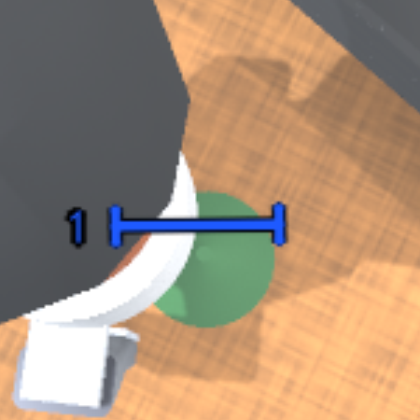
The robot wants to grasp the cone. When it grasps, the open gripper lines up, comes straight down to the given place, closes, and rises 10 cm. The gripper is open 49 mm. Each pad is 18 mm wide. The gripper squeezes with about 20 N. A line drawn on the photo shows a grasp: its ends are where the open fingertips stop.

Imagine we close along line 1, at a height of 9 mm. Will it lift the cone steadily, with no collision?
No.
